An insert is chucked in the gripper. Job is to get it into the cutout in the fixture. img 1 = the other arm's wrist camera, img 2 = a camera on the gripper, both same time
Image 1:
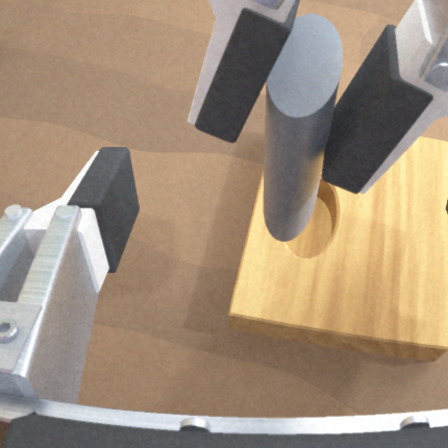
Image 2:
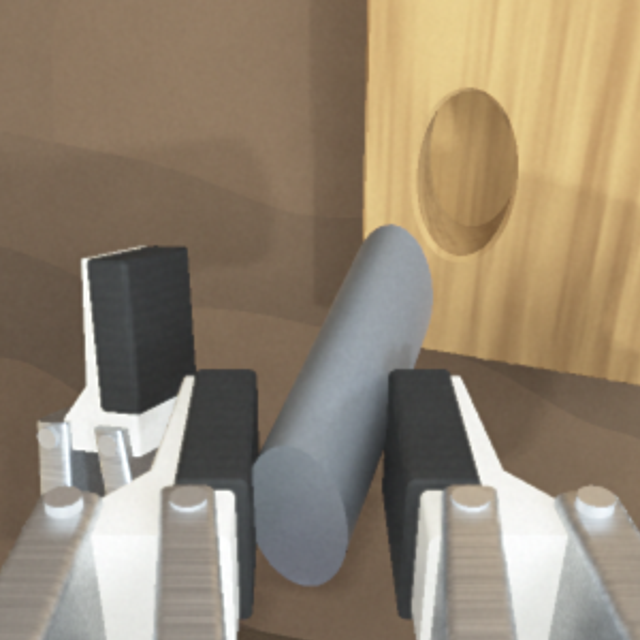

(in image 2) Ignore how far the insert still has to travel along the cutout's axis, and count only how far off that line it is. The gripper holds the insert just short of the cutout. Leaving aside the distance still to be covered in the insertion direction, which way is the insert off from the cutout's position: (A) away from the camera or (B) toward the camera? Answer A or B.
A

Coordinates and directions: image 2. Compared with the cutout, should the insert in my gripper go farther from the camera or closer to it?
It should go closer to the camera.

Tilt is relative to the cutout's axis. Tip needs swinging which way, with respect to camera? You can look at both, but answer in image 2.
Away from the camera.

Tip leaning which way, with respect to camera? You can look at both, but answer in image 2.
Toward the camera.

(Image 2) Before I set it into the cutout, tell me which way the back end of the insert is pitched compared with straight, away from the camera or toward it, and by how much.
Away from the camera by 4°

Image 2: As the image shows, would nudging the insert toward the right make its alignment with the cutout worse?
No

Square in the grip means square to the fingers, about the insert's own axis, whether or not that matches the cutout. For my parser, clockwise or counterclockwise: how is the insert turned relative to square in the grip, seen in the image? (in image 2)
counterclockwise
